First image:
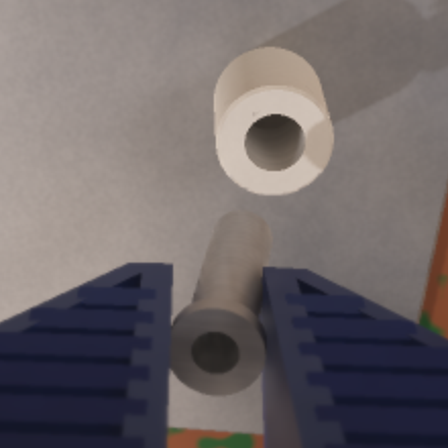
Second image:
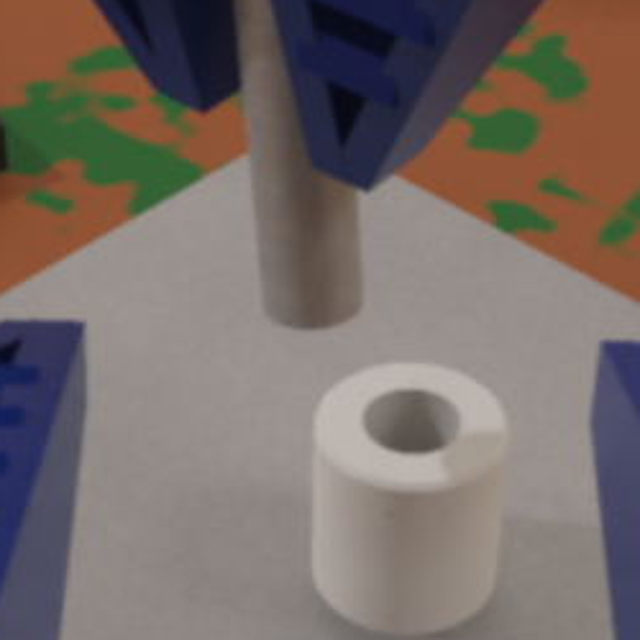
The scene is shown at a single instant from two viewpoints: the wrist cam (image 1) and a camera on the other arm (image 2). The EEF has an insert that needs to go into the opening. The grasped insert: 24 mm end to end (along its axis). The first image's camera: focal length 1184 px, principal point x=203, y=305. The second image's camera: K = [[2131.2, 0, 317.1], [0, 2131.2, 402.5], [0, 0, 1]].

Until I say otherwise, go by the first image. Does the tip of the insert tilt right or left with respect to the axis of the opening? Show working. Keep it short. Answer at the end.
Tip at x=241, y=238
20 mm back along its center line: x=220, y=330
If it were straight, that would be at x=250, y=339
The difference has a component of 27.8 px left
At about 11.35 px/mm, that's 27.8 / 11.35 = 2.4 mm
Its back end leans asin(2.4 / 20) = 7° that way, so its tip points right
So: Right
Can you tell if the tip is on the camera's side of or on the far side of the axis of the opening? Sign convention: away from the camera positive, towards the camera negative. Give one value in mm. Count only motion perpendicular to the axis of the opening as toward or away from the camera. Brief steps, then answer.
The first image: tip at x=241, y=238, opening at x=274, y=143
The second image: tip at x=313, y=302, opening at x=412, y=421
Let g be the gap along the axis, d the offset away from the first image's camera, and s the offset to the right in the first image
s ≈ -4.7 mm
In the first image it looks 9.0 mm out along the axis: 0.38 g + 0.93 d + 0.04 s = 9.0
In the second image it looks 7.0 mm out along the axis: 0.75 g - 0.59 d - 0.29 s = 7.0
Solving: g = 11.6 mm, d = 5.2 mm
So: 5.2
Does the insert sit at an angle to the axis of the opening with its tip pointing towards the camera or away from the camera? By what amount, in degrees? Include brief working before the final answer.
Tip at x=241, y=238
20 mm back along its center line: x=220, y=330
If it were straight, that would be at x=250, y=339
The difference has a component of 11.6 px towards the camera
At about 9.73 px/mm, that's 11.6 / 9.73 = 1.2 mm
Its back end leans asin(1.2 / 20) = 3° that way, so its tip points away from the camera
So: 3° away
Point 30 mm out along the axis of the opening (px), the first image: x=295, y=272
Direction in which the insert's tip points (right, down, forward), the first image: [0.12, -0.45, 0.88]
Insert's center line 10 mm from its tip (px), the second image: x=302, y=158
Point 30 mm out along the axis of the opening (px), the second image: x=433, y=25
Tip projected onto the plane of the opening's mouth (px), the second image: x=311, y=442
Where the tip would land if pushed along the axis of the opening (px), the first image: x=238, y=192
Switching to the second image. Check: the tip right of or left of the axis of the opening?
Left
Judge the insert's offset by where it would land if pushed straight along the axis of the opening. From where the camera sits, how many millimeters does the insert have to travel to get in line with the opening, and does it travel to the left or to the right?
6.6 mm, to the right
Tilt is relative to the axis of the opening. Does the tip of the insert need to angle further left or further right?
Further left
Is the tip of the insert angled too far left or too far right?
Too far right
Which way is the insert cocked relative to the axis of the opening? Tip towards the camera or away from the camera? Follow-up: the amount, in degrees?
6° towards
